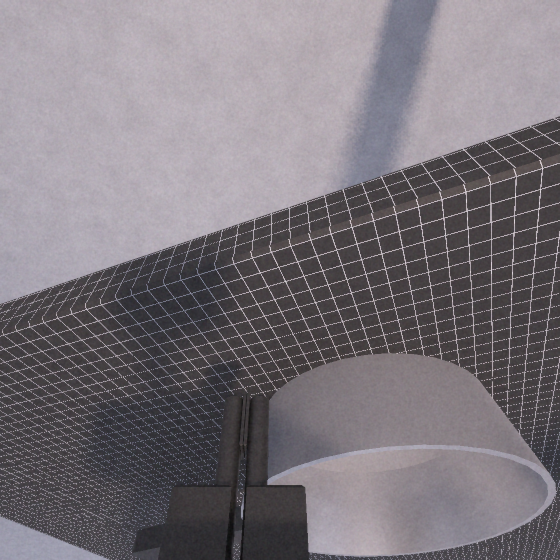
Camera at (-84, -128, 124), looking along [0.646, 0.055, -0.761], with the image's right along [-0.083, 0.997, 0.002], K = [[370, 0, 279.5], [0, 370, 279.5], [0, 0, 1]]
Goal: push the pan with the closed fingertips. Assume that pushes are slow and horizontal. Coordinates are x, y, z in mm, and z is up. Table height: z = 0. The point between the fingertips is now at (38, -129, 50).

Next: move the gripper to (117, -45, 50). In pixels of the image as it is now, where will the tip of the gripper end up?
(406, 491)

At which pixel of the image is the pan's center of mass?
(367, 453)

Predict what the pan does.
It slides, and turns clockwise by about 20° (seen from above).

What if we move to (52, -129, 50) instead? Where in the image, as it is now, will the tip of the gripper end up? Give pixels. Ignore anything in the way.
(246, 419)

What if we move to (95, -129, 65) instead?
(241, 503)

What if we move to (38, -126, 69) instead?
(254, 455)
